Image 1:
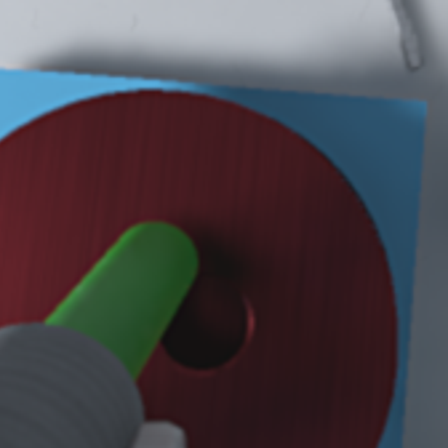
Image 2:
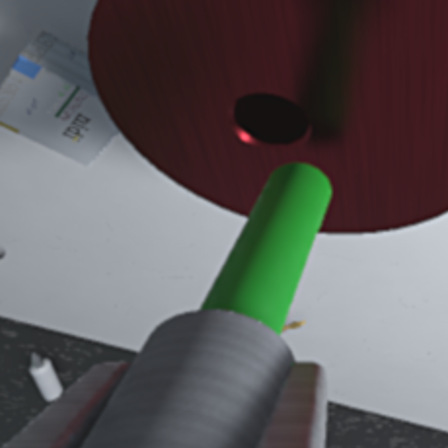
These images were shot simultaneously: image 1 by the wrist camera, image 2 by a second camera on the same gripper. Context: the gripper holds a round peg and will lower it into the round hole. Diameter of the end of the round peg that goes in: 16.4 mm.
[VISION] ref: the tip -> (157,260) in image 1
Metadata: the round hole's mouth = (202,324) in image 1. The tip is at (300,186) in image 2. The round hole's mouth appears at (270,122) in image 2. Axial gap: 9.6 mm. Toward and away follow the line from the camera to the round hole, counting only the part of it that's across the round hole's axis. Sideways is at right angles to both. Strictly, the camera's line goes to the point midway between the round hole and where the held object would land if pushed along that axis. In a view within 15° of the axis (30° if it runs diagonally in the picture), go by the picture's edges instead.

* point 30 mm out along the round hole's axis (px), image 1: (165,358)
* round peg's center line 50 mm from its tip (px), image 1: (56,398)
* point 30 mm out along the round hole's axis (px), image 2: (234,216)
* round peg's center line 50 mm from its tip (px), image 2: (232,340)
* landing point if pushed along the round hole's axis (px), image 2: (308,159)
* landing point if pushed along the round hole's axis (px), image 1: (169,254)

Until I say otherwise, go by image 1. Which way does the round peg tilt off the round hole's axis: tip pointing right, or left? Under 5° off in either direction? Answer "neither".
neither

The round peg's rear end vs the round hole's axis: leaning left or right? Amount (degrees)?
left, 1°

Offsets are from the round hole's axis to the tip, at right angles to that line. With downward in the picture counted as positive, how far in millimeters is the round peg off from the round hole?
-14.4 mm

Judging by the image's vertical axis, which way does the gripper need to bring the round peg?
Down

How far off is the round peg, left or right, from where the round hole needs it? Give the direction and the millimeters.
7.4 mm left

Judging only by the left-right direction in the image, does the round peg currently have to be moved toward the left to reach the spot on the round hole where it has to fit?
No

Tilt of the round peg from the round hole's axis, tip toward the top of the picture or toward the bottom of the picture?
up

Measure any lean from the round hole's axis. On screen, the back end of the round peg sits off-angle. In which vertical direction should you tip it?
Up

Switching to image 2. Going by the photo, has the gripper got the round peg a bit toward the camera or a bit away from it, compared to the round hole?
A bit away from the camera, 10.3 mm.

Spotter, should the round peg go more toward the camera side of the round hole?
Yes

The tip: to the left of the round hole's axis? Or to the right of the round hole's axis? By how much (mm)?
right, 12.5 mm

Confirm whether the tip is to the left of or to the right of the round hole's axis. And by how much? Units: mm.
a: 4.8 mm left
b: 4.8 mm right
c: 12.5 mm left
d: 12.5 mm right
d
